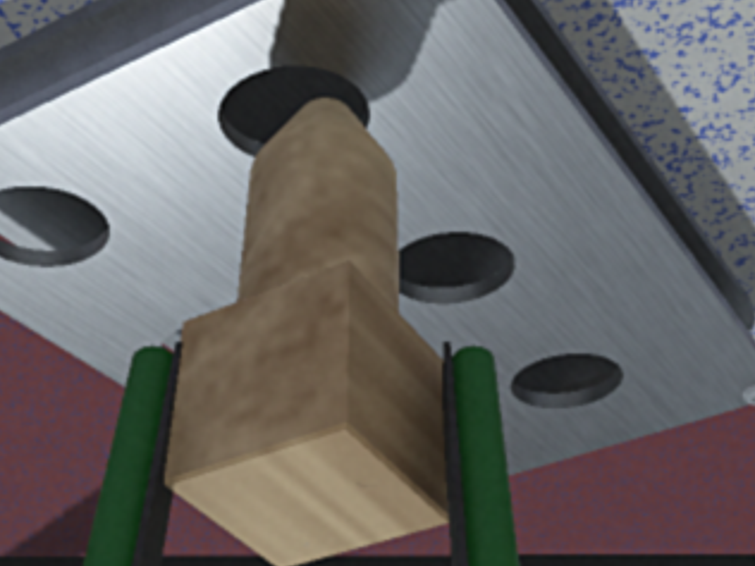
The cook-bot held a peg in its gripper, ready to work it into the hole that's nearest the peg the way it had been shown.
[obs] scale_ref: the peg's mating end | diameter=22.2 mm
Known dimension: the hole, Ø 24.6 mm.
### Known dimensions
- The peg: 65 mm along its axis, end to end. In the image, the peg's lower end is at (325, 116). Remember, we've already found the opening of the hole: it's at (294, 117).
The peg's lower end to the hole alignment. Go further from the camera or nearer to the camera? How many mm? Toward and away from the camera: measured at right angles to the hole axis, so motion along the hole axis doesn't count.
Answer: further, 2 mm
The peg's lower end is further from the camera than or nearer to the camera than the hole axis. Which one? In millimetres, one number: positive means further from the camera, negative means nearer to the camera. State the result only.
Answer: -2
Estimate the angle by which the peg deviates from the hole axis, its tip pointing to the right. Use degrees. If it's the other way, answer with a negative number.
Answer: 3
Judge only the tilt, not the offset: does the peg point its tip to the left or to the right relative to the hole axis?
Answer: right
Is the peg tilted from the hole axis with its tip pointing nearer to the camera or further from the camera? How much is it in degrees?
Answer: further, 5 degrees
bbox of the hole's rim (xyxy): [217, 65, 369, 164]
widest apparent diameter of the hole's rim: 152 px
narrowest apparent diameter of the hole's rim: 98 px
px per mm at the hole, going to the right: 6.2
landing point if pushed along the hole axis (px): (325, 106)
